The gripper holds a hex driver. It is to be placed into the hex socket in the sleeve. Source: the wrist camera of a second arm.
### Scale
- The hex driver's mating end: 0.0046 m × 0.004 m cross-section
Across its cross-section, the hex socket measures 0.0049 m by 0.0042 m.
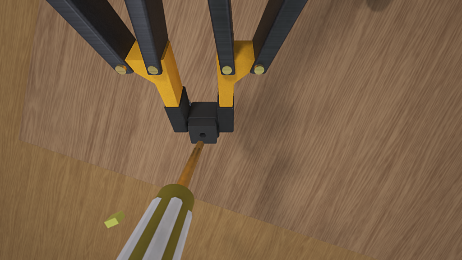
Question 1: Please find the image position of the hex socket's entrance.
(202, 135)
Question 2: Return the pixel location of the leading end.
(200, 143)
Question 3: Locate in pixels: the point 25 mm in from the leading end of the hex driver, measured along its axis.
(191, 165)
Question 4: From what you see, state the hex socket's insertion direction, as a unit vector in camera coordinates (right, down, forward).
[0.00, -0.71, 0.71]
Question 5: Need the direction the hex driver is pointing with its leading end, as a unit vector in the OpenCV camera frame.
[0.02, -0.32, 0.95]
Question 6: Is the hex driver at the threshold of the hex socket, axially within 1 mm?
no
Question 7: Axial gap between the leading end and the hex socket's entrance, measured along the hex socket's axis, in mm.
15.6 mm
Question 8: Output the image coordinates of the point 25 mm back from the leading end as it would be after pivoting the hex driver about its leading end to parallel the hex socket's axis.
(194, 182)
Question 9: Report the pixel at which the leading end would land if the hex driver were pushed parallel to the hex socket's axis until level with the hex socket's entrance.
(203, 125)
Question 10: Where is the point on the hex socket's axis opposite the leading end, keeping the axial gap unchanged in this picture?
(200, 153)
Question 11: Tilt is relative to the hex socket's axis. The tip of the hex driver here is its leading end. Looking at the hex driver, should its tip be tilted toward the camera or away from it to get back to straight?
toward
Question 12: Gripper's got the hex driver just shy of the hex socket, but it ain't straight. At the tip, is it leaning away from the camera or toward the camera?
Away
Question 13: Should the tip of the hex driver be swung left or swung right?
It should be swung left.
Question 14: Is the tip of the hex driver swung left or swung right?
It's swung right.
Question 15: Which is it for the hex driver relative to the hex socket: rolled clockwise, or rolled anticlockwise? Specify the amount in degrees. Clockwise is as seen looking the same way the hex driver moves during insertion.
Can't tell exactly from this view: probably between 30 degrees clockwise and 20 degrees anticlockwise. I'd look again from closer, or from another side.
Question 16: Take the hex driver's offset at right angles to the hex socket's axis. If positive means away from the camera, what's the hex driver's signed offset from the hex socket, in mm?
-9.2 mm
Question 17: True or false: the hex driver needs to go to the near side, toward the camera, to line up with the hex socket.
False
